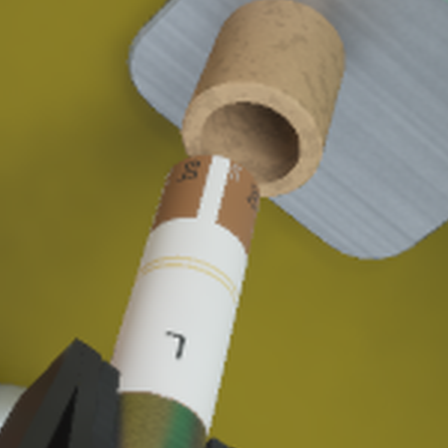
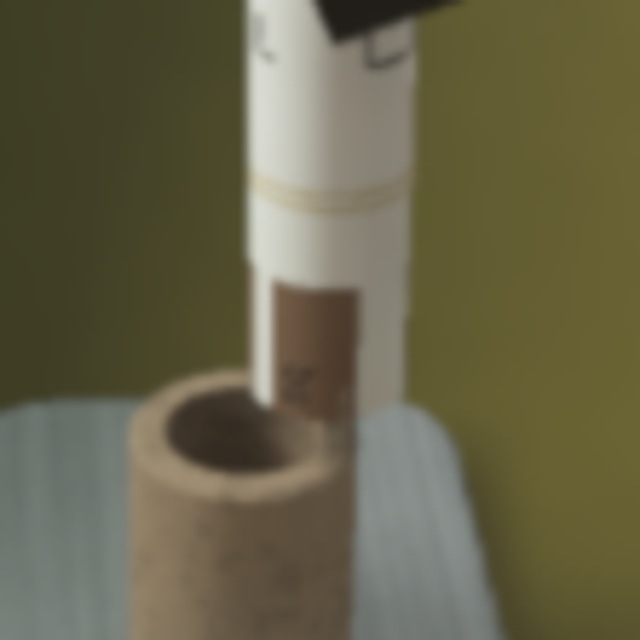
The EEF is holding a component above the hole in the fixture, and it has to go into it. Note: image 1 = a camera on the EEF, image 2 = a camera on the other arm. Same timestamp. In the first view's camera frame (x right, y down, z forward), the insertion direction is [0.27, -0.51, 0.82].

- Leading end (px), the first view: (213, 189)
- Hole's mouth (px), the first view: (250, 143)
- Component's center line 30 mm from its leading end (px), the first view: (157, 402)
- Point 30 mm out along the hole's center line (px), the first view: (182, 339)
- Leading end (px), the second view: (327, 387)
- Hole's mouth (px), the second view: (243, 430)
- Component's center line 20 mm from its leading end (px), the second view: (331, 120)
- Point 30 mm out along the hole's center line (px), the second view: (249, 40)
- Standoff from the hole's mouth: 3 mm
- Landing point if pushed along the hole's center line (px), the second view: (326, 426)
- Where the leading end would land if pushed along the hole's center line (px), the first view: (219, 171)
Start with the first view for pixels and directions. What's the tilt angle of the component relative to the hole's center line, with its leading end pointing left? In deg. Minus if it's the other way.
+4
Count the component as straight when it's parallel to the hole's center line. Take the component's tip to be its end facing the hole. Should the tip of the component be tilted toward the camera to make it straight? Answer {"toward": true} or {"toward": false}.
{"toward": false}
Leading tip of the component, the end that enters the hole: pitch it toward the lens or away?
Away
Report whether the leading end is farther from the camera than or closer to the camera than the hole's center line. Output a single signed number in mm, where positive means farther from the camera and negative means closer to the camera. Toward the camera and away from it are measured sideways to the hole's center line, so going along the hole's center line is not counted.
+5
